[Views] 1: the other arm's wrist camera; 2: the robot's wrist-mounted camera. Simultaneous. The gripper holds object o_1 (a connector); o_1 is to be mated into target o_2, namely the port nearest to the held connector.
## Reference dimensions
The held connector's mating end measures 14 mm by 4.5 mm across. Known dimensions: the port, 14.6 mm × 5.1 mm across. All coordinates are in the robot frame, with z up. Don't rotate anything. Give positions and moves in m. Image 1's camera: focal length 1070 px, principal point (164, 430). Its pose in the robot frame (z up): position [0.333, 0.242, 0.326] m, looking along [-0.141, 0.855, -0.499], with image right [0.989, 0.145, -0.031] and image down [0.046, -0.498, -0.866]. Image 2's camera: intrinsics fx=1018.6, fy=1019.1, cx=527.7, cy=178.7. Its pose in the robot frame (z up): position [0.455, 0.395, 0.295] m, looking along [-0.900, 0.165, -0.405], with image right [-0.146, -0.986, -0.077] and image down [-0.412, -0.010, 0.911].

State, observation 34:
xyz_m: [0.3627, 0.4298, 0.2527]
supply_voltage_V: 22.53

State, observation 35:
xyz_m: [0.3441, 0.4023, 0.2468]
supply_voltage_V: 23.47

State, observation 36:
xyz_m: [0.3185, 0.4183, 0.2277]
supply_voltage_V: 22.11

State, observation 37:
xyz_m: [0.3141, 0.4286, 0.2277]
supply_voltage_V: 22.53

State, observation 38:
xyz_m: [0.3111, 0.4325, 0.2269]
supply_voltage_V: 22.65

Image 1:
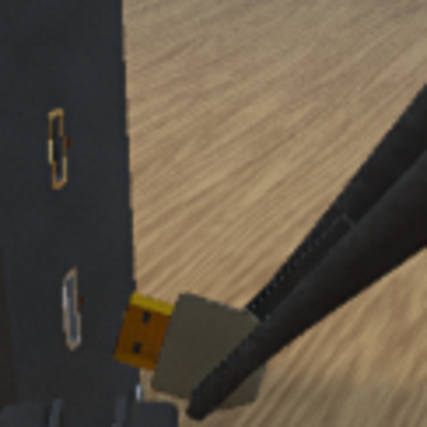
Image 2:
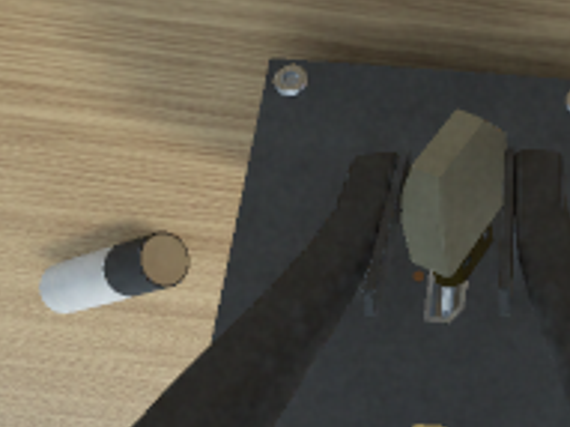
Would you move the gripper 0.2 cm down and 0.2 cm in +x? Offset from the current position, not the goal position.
[0.0020, 0.0000, -0.0020]
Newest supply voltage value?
22.65 V
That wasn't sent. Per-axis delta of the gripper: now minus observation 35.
[-0.0330, 0.0302, -0.0199]
